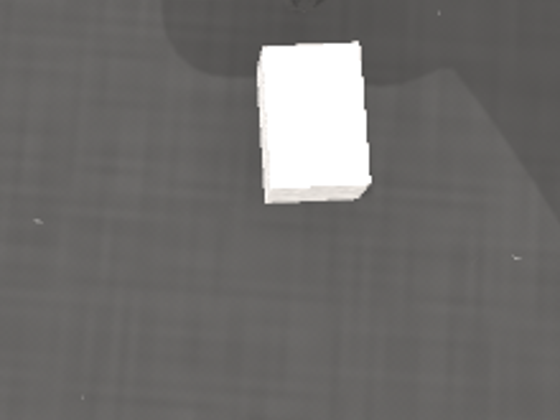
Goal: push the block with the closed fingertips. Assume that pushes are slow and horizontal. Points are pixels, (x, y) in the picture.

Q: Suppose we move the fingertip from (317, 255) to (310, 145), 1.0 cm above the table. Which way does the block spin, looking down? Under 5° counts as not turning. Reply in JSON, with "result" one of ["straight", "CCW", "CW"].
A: {"result": "straight"}

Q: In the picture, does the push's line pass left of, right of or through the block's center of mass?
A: Through it
